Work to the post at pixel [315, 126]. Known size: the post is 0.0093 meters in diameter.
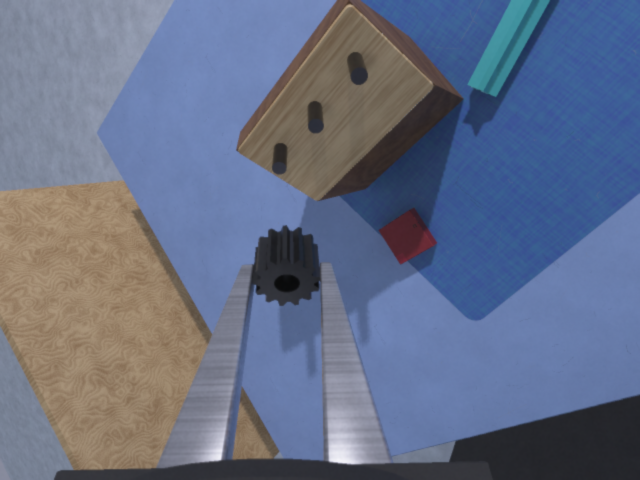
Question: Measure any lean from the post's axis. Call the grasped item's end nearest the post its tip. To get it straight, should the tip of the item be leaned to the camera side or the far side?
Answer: Lean it 5° to the camera side.

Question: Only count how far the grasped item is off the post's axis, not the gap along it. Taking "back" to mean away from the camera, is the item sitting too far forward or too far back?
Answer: too far back

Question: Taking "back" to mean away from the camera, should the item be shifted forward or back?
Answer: forward

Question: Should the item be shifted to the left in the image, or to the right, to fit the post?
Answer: It should be shifted to the right.

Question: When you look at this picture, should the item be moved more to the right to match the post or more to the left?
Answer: right

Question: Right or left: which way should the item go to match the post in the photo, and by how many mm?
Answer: Right, 14.6 mm
